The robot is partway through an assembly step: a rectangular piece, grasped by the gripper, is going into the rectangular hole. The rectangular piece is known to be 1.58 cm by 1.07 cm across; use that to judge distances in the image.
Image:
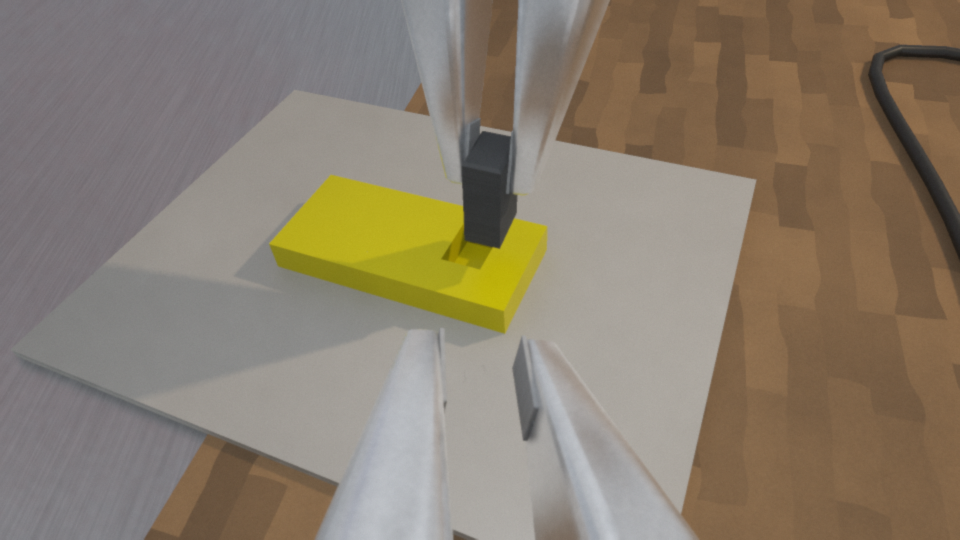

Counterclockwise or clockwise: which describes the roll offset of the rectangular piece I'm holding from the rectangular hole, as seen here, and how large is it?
Counterclockwise, 3°.
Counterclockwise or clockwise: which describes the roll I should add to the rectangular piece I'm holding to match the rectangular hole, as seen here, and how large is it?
Clockwise, 3°.
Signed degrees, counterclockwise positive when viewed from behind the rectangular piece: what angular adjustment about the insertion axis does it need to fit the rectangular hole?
-3
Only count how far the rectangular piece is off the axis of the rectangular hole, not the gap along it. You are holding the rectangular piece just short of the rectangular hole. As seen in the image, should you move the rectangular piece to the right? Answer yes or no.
No
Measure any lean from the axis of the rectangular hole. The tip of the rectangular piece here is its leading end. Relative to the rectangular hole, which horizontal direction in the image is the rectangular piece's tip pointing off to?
Left
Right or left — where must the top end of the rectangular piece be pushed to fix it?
It must be pushed to the left.
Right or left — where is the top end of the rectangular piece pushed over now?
It is pushed over to the right.
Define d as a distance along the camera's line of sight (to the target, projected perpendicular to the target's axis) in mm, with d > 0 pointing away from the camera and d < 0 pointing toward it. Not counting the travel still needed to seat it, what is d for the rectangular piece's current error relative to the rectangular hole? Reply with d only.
-3.6
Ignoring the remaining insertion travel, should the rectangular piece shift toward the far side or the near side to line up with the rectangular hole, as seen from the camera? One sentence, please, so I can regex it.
It should shift toward the far side.
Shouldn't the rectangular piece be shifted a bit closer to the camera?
No
